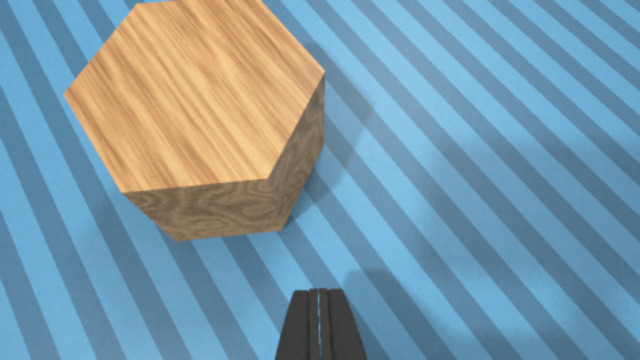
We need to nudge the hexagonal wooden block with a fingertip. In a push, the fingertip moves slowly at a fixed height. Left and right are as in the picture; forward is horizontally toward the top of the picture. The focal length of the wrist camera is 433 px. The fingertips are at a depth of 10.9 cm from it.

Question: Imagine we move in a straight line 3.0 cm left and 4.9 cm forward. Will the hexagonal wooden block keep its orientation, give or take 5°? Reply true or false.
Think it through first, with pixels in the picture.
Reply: The push goes from (318, 312) to (219, 140).
In the picture, it goes mostly up.
The center of mass is at (213, 123). Projected to the push's height, it's at (208, 112).
The push's line passes through the center of mass.
Pushing up, through the center of mass, slides it with almost no turn.
Answer: true
